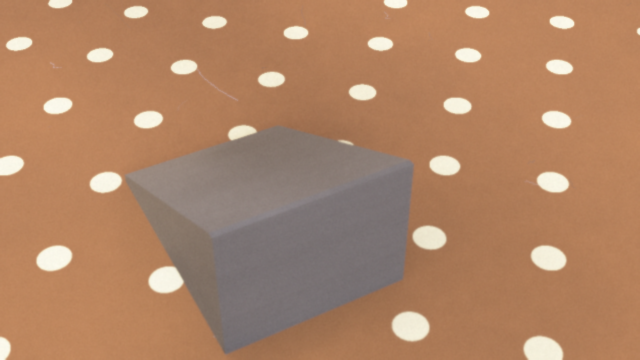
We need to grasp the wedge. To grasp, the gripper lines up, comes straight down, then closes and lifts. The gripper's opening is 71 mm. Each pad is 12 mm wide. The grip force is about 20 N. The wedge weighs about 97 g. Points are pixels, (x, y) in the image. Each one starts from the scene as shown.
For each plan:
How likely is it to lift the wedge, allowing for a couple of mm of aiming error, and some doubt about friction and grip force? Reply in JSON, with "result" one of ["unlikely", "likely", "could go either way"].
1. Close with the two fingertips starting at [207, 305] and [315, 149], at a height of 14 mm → {"result": "unlikely"}
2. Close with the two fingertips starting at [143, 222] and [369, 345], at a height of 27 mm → {"result": "unlikely"}
